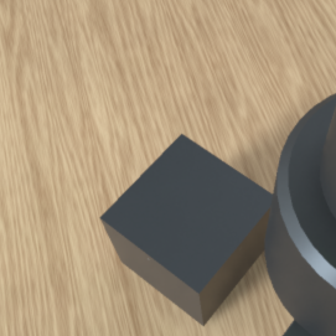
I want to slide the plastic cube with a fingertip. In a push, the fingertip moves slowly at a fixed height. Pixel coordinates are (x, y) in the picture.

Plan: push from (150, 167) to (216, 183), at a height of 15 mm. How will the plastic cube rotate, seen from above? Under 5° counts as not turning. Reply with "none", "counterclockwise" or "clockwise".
clockwise
